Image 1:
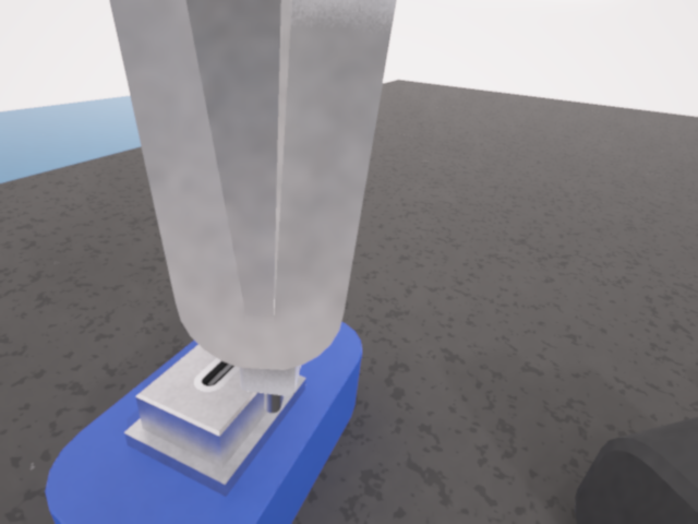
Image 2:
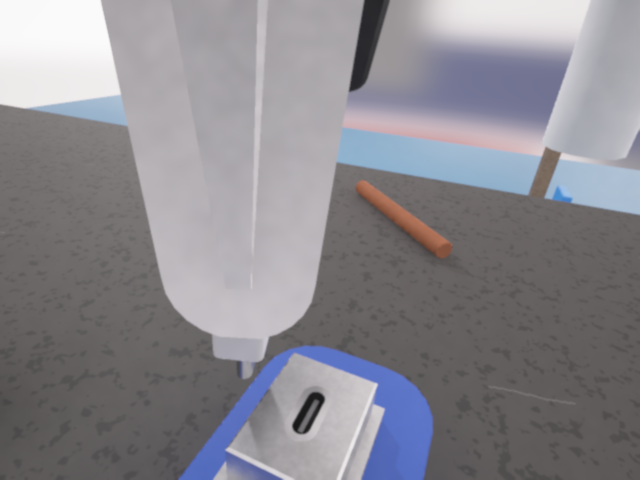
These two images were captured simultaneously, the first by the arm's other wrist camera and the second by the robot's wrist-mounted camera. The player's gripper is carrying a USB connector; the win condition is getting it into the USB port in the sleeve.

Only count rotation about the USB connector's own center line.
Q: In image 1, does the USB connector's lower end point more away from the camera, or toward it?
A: away
